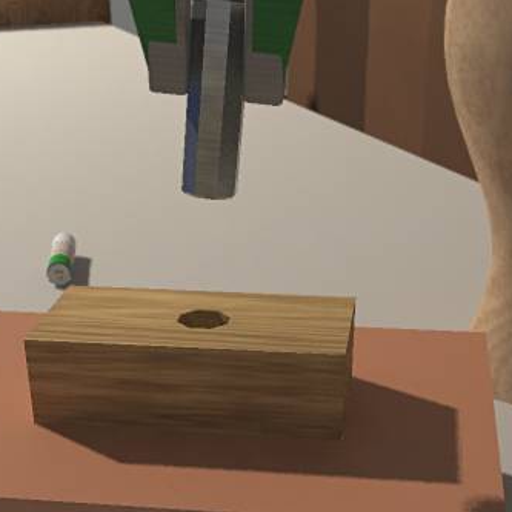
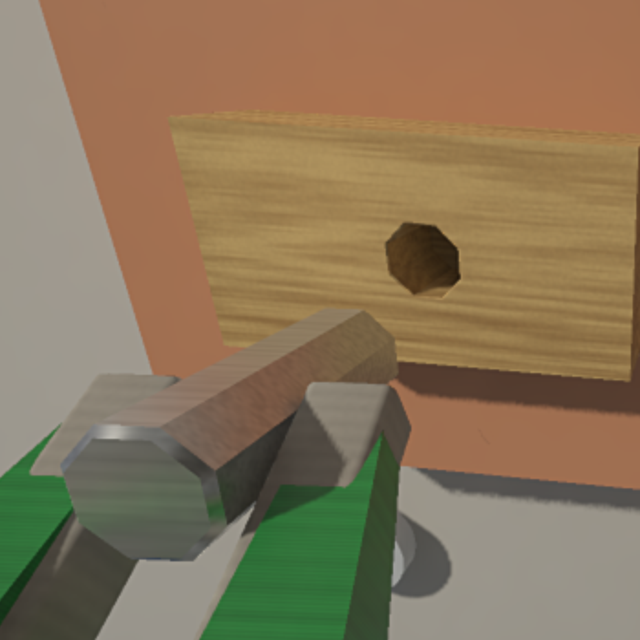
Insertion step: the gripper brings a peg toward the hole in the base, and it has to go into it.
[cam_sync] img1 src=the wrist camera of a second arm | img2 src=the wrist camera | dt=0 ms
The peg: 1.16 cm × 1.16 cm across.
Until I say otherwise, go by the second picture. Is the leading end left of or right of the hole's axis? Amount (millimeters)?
right, 2.5 mm
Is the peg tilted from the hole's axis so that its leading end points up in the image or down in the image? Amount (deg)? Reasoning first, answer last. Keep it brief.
Leading end at (353, 352)
30 mm back along its center line: (208, 452)
If it were straight, that would be at (186, 476)
The difference has a component of 26.3 px up in the image
At about 10.43 px/mm, that's 26.3 / 10.43 = 2.5 mm
Its tail end leans asin(2.5 / 30) = 5° that way, so its leading end points down in the image
So: down, 5 degrees
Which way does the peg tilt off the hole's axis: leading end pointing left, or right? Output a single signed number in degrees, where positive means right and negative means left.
-5
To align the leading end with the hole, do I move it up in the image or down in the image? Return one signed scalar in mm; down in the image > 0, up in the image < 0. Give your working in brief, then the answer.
Leading end at (353, 352), hole at (423, 261)
Gap along the axis ≈ 29.8 mm
Pushed straight in, it lands at (441, 286)
Its miss has a component of 24.7 px down in the image
Scale that way ≈ 6.07 px/mm
Offset = 24.7 / 6.07 = 4.1 mm
So: -4.1
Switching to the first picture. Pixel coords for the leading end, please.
(209, 194)
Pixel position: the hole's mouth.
(204, 318)
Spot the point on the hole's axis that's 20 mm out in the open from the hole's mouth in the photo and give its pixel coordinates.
(201, 234)
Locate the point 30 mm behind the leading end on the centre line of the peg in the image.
(220, 43)
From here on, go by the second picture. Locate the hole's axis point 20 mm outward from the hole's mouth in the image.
(365, 298)
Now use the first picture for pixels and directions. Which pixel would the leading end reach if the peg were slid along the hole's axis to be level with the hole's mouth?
(212, 325)
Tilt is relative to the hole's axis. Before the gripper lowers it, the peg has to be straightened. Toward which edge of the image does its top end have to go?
Left
